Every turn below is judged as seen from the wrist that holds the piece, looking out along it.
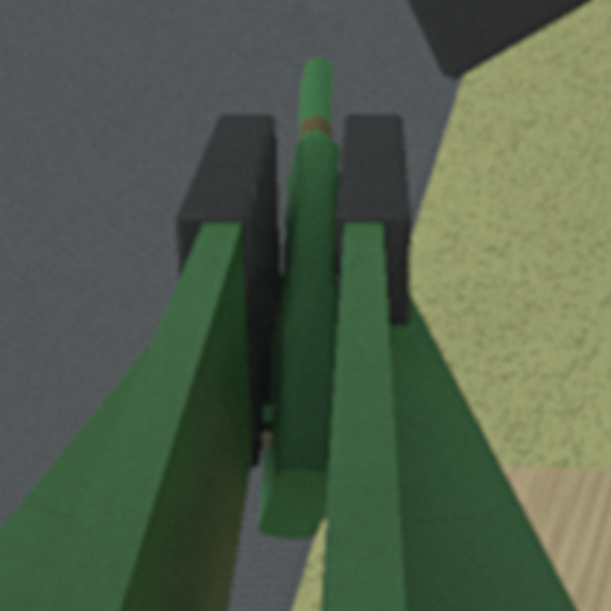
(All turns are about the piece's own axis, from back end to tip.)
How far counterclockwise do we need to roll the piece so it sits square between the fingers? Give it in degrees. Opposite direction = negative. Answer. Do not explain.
13
